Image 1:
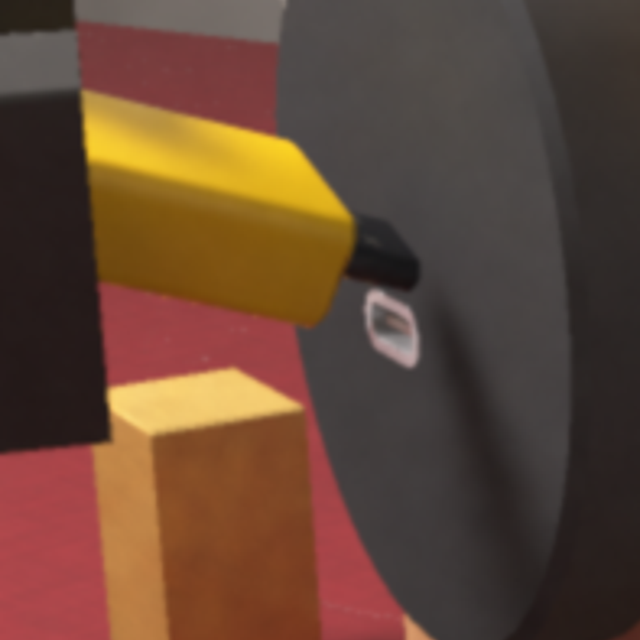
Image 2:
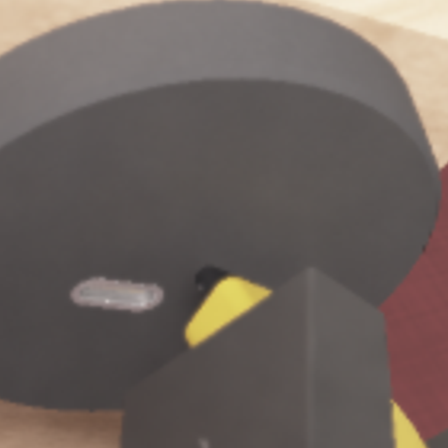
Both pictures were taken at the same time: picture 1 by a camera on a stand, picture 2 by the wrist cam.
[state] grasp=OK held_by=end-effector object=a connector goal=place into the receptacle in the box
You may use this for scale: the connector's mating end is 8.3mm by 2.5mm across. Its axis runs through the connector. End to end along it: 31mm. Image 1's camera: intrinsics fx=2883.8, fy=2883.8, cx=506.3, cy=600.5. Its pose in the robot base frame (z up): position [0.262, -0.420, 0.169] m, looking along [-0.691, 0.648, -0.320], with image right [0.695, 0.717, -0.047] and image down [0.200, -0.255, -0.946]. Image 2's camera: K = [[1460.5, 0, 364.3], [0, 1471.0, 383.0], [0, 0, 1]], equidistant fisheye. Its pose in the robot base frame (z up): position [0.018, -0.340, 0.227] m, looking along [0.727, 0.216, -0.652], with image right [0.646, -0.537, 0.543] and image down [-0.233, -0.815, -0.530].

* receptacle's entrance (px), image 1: (392, 328)
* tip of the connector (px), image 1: (399, 256)
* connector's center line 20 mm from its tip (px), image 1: (126, 192)
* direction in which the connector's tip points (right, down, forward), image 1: [0.86, 0.15, 0.49]
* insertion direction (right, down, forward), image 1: [0.92, -0.17, 0.36]
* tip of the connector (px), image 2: (225, 282)
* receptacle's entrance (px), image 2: (117, 294)
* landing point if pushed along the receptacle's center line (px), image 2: (220, 264)
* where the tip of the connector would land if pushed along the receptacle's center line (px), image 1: (430, 252)
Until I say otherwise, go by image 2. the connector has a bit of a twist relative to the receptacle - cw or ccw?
cw
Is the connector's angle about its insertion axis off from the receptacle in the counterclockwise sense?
No.
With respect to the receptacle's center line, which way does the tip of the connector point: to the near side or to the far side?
far side
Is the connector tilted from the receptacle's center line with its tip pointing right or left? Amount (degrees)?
left, 14.0°
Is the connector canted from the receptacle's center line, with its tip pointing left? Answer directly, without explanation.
yes
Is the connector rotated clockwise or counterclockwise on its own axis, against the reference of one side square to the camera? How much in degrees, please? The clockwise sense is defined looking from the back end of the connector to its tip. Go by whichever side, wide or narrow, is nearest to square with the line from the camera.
counterclockwise, 24.0°
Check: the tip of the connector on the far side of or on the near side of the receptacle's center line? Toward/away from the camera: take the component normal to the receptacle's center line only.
near side
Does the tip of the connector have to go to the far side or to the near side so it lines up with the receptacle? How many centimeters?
far side, 0.07 cm
